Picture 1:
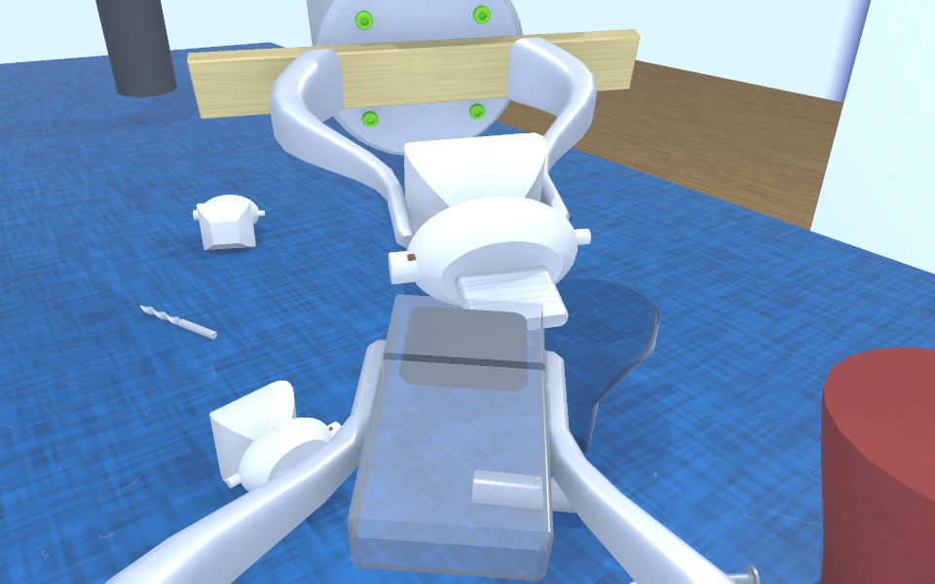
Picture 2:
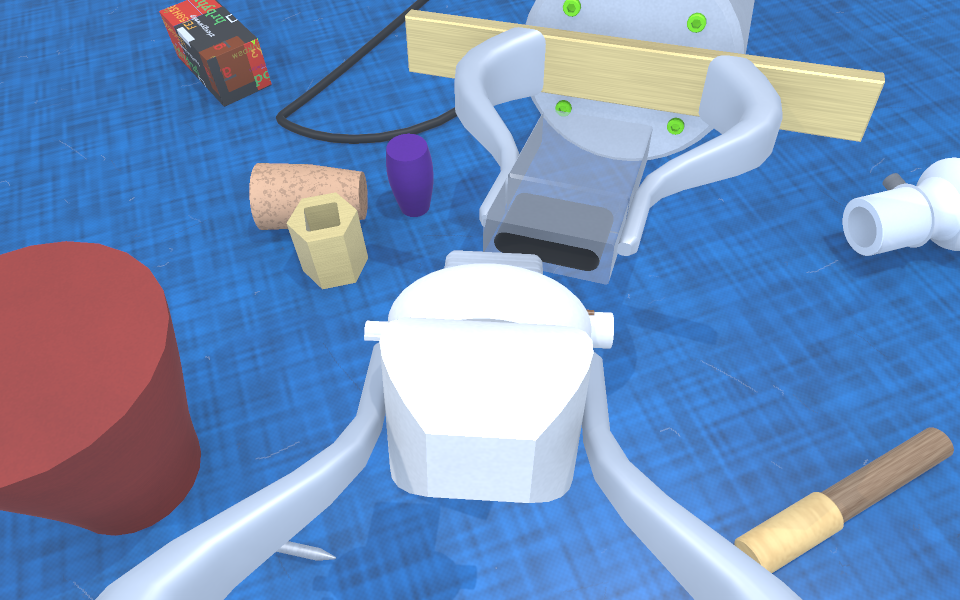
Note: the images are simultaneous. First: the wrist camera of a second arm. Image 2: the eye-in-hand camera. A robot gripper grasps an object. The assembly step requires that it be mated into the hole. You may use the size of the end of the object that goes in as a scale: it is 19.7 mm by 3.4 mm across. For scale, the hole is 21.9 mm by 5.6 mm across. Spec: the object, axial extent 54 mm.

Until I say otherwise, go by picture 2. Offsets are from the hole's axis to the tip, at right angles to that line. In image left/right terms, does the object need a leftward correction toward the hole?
No
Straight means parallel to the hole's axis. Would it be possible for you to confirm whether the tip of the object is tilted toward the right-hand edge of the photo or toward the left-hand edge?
It is tilted toward the left-hand edge.
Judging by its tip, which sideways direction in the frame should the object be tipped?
Right
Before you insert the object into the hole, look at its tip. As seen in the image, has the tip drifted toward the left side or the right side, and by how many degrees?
The left side, 13 degrees
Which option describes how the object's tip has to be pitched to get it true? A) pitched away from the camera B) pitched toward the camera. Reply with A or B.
B
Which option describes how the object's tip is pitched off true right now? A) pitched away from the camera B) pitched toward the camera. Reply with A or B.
A
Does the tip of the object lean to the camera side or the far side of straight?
It leans to the far side, by 9°.
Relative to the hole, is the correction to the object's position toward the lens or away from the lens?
Toward the lens
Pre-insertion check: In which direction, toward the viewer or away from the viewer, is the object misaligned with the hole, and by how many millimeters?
Away from the viewer, 5 mm
